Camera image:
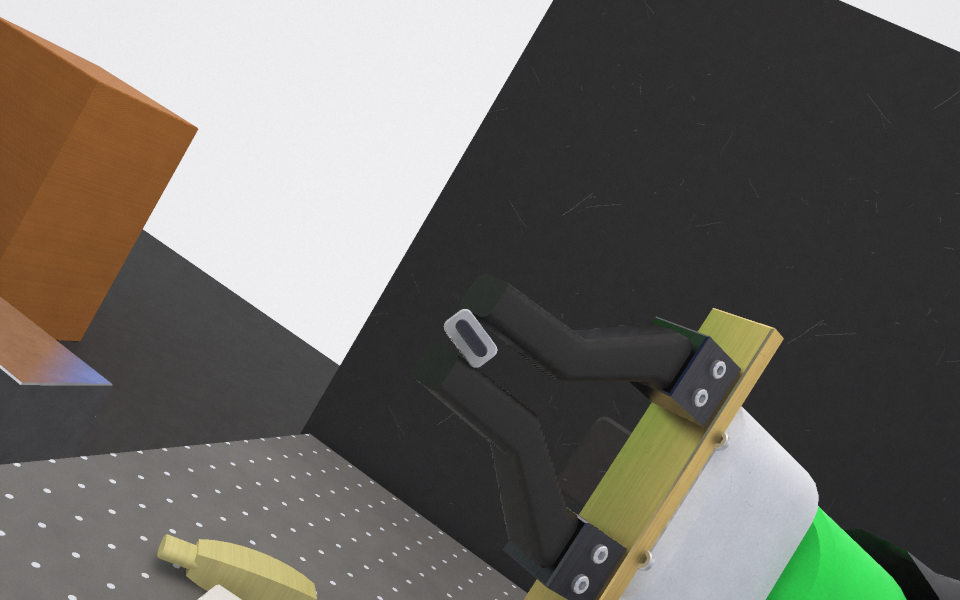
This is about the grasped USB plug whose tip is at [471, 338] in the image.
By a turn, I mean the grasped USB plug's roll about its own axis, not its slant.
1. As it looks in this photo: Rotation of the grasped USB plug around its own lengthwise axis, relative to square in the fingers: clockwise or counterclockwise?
Clockwise

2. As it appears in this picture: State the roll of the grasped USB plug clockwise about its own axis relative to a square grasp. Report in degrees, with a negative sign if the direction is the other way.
19

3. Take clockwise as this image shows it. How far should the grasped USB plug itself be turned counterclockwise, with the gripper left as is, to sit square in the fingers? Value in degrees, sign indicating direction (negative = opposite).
19

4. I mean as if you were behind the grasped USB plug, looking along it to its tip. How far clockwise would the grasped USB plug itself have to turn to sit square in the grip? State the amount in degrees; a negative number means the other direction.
19
